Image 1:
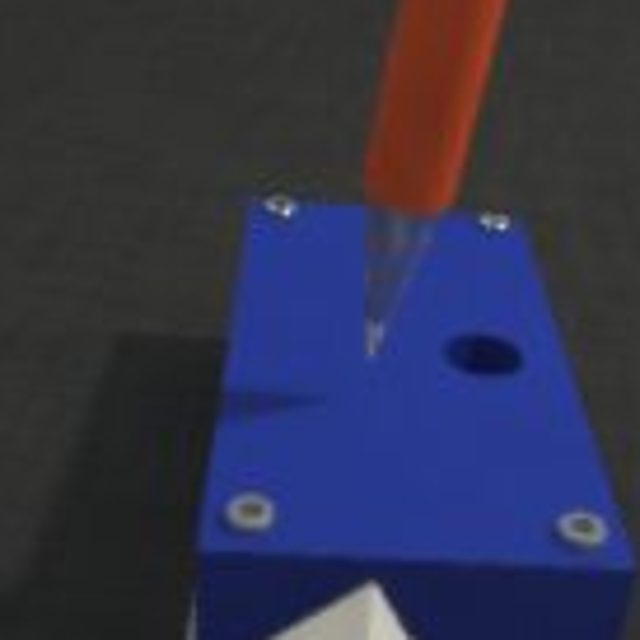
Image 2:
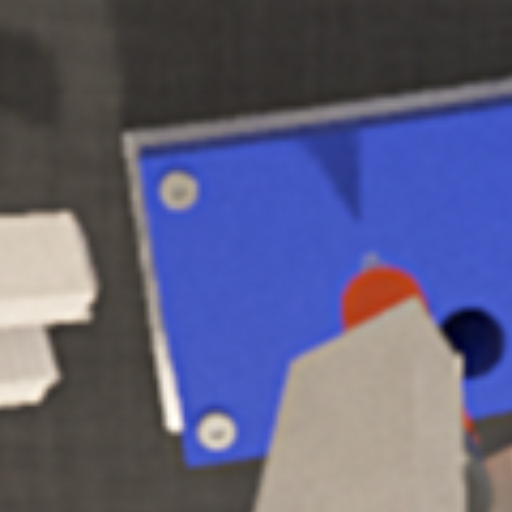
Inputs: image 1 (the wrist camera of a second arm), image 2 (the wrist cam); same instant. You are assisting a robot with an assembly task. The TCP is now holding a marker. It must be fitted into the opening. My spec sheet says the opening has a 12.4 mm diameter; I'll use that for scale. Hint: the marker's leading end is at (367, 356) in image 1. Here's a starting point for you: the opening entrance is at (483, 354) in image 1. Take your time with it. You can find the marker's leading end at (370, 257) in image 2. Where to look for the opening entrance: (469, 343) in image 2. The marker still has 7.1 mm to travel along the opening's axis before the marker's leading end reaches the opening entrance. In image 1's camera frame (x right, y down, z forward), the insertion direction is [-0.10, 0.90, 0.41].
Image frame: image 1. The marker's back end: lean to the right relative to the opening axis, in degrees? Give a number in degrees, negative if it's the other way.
7
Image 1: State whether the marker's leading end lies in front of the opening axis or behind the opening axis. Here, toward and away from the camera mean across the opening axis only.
In front
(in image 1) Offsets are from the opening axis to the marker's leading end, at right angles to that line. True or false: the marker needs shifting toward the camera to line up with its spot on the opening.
False
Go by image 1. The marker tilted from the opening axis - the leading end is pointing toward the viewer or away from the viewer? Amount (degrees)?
Away, 6°
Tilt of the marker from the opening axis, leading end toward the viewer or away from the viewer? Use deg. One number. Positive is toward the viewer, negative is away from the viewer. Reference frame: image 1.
-6
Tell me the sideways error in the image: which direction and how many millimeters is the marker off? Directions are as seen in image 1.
Left, 16.1 mm
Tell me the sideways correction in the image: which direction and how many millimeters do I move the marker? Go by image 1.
Right, 16.1 mm
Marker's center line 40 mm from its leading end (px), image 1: (431, 88)
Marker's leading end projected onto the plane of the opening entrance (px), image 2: (363, 250)
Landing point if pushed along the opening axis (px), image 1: (363, 401)
